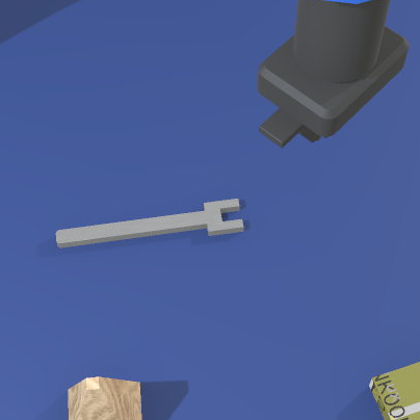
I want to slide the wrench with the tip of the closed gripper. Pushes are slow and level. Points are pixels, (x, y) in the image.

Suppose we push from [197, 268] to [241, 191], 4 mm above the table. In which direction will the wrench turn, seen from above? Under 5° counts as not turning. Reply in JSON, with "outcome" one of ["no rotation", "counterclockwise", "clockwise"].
{"outcome": "counterclockwise"}
